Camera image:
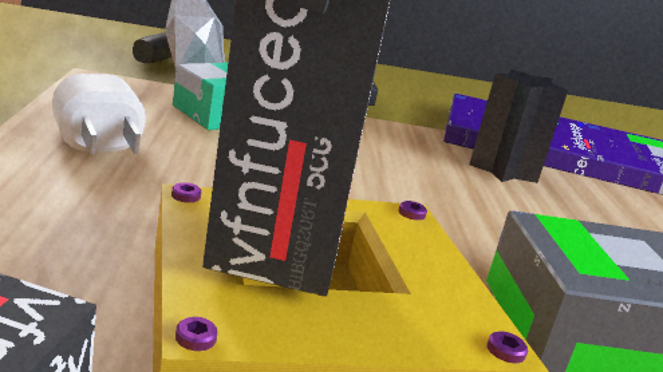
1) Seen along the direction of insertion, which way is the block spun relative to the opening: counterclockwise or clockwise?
It's spun clockwise.

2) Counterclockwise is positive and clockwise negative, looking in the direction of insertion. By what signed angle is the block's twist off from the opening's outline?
-19°

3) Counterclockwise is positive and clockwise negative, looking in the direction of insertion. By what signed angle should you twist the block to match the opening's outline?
+19°

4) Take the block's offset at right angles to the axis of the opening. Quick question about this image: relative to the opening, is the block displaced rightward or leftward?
It's displaced leftward.

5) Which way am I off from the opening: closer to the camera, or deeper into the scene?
Closer to the camera.
